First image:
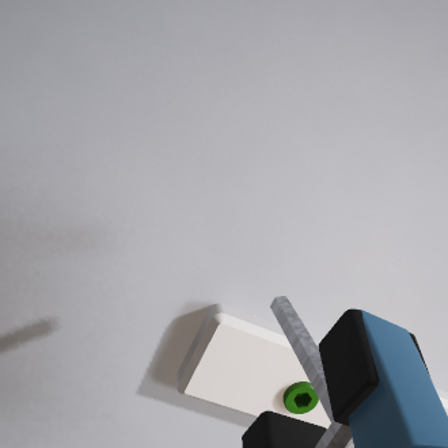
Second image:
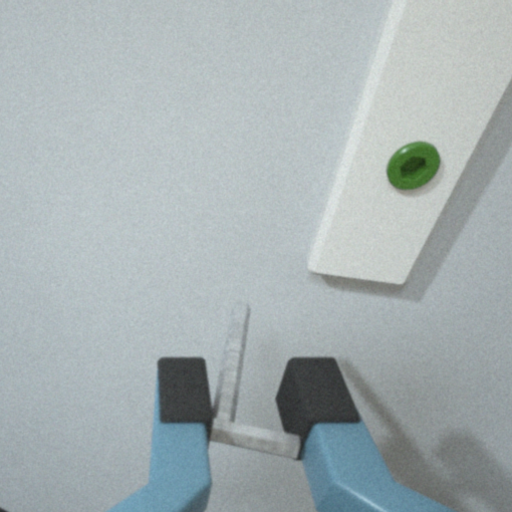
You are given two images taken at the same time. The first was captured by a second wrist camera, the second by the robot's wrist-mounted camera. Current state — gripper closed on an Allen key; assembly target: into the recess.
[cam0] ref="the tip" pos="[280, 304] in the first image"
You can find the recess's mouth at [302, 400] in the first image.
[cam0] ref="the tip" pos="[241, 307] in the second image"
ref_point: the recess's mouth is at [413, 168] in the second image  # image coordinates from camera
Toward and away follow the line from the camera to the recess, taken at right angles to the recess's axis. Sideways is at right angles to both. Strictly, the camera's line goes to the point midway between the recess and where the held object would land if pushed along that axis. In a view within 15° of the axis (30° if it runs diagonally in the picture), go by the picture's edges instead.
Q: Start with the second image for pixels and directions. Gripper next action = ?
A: Swing the Allen key's tail end 3 degrees further from the camera, pivoting on its tip. Shift the Allen key 37.1 mm to the right and 17.1 mm nearer to the camera. Then guide it straight in.
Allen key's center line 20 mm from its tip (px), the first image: [311, 357]
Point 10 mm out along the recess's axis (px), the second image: [421, 190]
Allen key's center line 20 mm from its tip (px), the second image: [232, 363]
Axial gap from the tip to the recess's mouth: 19.9 mm
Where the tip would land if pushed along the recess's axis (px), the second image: [248, 260]
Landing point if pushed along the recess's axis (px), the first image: [262, 266]
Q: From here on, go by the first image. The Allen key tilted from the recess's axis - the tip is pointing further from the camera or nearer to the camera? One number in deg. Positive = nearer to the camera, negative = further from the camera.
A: 2
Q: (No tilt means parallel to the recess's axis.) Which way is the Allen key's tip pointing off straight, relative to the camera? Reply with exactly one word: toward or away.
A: toward
